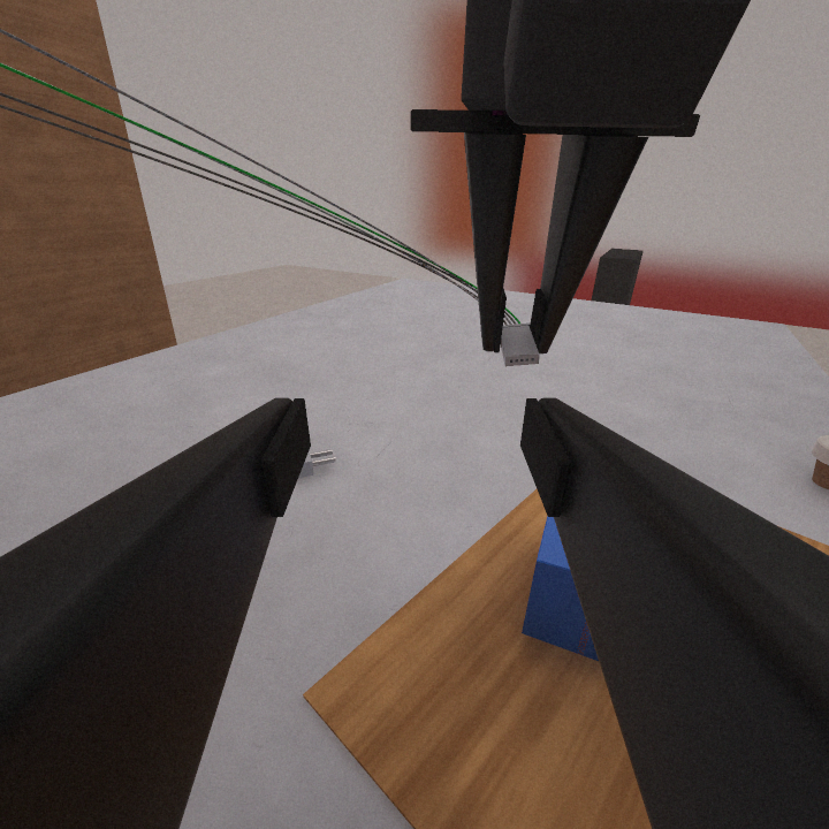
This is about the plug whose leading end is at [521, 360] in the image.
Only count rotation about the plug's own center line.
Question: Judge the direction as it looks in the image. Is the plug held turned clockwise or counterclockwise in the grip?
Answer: counterclockwise

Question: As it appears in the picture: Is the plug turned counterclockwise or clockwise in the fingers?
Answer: counterclockwise

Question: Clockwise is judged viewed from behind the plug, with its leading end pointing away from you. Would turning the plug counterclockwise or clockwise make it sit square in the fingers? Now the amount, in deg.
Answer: 8.2° counterclockwise

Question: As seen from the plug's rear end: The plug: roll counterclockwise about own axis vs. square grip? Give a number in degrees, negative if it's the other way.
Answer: -8.2
